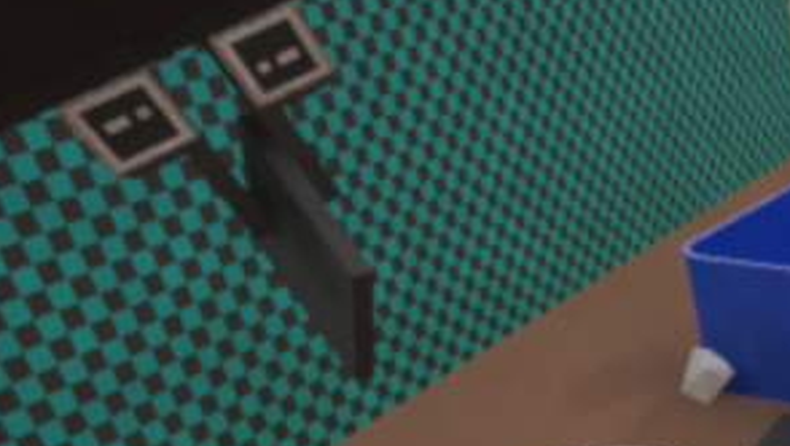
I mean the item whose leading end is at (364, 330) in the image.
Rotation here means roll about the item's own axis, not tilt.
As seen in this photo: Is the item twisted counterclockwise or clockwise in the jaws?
clockwise
